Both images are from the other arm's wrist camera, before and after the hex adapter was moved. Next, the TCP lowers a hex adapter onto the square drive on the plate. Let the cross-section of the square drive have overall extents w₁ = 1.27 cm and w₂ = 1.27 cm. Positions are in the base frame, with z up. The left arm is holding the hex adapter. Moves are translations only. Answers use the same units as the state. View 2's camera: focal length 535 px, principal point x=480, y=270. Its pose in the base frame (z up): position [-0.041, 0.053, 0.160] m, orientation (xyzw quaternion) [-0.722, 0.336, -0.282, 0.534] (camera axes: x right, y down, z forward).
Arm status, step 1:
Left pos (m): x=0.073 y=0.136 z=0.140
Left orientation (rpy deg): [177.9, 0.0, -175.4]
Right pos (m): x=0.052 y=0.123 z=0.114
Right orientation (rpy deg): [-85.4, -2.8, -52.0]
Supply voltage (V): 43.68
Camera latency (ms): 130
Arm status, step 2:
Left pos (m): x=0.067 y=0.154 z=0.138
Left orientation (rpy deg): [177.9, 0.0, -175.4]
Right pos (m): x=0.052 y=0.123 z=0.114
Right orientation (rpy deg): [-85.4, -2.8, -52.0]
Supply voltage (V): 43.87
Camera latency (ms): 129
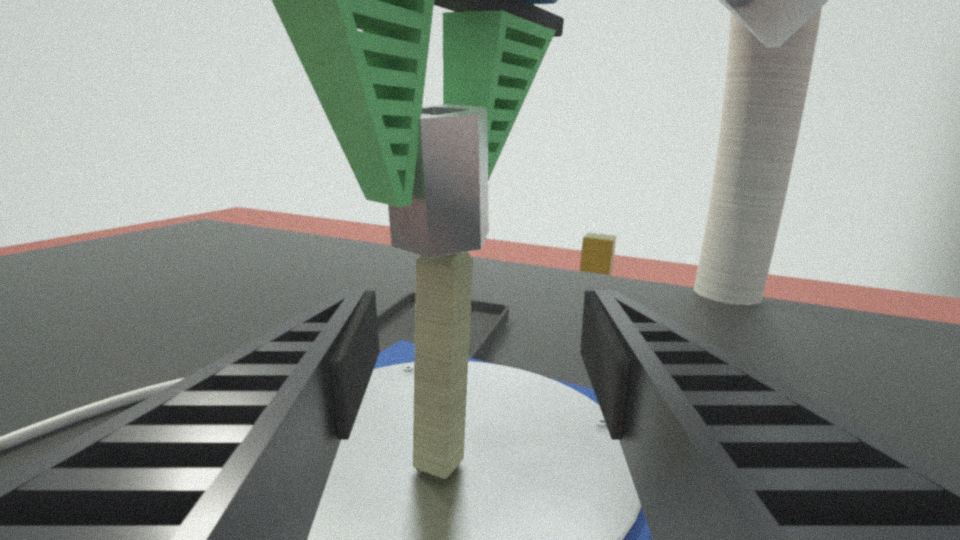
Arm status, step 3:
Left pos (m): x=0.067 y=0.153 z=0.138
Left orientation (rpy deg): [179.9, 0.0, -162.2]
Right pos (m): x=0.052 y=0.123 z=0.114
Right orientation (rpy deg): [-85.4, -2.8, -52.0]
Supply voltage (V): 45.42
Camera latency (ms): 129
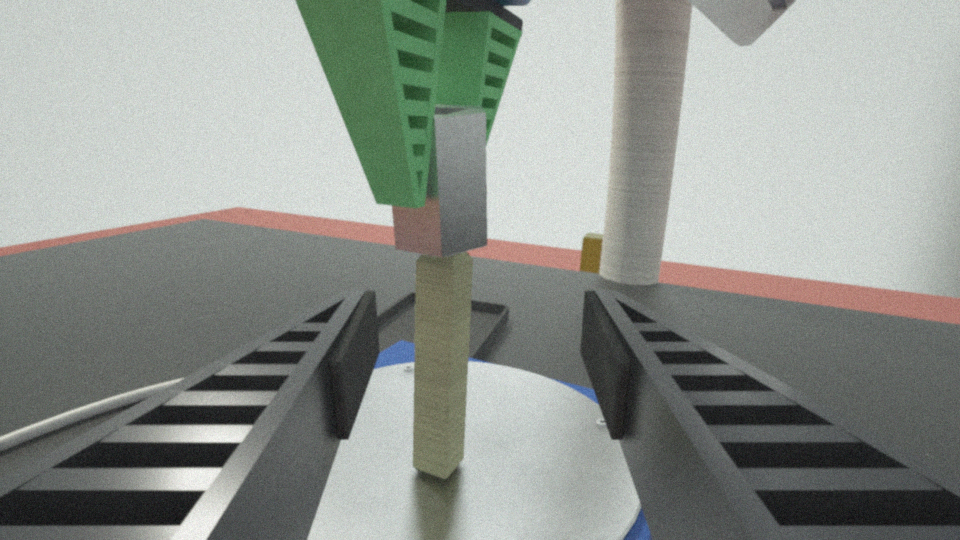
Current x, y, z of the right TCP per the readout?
x=0.052 y=0.123 z=0.114
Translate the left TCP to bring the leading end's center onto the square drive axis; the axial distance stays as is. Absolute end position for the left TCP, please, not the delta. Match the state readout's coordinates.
x=0.069 y=0.154 z=0.138
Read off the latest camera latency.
129 ms
